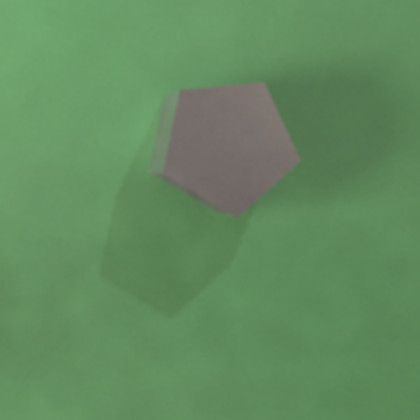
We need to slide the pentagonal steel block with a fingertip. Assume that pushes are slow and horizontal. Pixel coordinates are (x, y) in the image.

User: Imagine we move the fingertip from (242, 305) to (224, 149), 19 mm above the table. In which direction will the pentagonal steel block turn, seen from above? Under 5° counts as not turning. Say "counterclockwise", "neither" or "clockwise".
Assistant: neither
